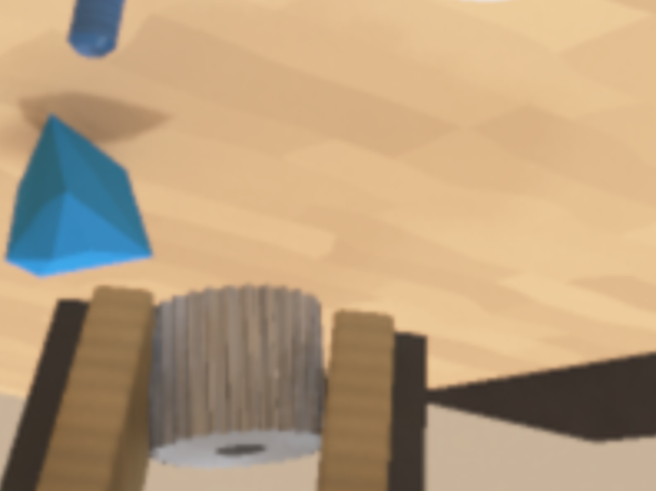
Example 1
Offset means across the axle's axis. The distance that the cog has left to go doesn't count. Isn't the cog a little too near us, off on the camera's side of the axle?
No
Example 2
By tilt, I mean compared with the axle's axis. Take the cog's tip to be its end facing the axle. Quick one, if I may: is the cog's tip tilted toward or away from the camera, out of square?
Away
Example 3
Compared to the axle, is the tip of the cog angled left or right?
Left.
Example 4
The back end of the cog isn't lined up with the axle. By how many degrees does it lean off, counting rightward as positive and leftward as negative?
+9°
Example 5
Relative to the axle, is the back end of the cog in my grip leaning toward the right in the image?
Yes
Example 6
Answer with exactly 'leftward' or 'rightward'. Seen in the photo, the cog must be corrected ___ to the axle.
leftward
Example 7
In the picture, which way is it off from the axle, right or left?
right
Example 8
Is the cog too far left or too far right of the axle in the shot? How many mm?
Right, 19.4 mm
